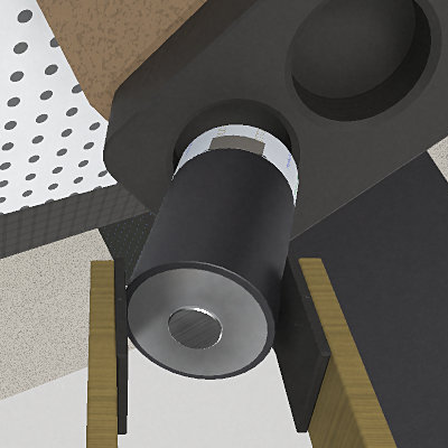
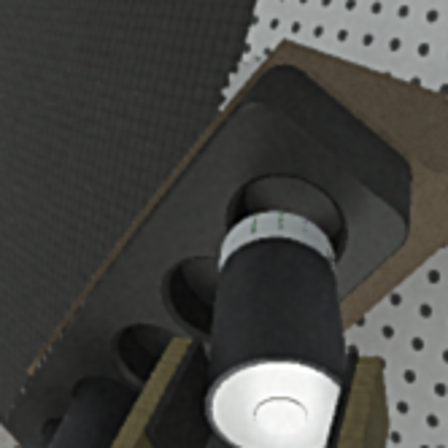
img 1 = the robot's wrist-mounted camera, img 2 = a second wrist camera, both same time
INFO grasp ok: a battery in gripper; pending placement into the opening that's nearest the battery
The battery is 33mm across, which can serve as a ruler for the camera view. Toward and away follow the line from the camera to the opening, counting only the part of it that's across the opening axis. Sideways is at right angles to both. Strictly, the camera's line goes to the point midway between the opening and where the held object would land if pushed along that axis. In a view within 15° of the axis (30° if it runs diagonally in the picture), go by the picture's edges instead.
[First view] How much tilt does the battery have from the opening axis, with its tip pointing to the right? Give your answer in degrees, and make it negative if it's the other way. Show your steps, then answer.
Tip at (236, 180)
50 mm back along its center line: (204, 293)
If it were straight, that would be at (249, 297)
The difference has a component of 44.4 px to the left
At about 4.59 px/mm, that's 44.4 / 4.59 = 9.7 mm
Its tail end leans asin(9.7 / 50) = 11° that way, so its tip points to the right
Final answer: 11
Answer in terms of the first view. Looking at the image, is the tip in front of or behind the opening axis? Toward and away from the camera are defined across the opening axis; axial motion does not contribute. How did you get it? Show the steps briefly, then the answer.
The first view: tip at (236, 180), opening at (232, 162)
The second view: tip at (277, 260), opening at (285, 229)
Let g be the gap along the axis, d the offset away from the first view's camera, and s the offset to the right in the first view
s ≈ 0.6 mm
In the first view it looks 5.0 mm out along the axis: 0.48 g + 0.87 d = 5.0
In the second view it looks 9.4 mm out along the axis: 0.56 g - 0.66 d + 0.49 s = 9.4
Solving: g = 14.0 mm, d = -2.0 mm
Final answer: In front
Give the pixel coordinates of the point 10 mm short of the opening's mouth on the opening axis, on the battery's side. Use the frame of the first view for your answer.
(233, 180)
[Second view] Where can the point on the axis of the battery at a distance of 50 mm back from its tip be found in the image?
(279, 379)
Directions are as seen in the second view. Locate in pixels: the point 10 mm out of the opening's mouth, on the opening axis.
(279, 247)
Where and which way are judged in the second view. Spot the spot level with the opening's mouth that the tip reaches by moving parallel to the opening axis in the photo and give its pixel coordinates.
(286, 235)
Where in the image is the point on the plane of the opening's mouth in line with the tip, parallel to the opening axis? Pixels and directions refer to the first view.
(233, 156)
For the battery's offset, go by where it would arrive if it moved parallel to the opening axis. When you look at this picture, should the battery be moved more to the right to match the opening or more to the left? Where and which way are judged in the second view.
left
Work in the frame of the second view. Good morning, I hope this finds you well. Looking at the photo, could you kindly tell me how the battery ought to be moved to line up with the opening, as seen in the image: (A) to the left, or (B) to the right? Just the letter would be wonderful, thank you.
A
